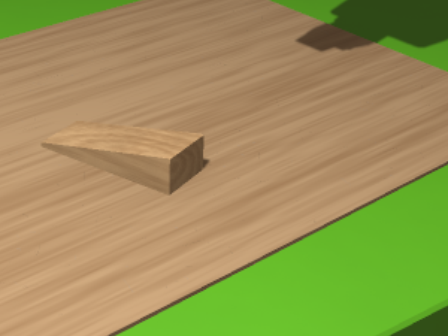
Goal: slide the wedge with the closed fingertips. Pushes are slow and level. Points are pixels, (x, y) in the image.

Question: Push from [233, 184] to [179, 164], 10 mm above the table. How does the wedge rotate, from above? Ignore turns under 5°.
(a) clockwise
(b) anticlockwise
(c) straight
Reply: c
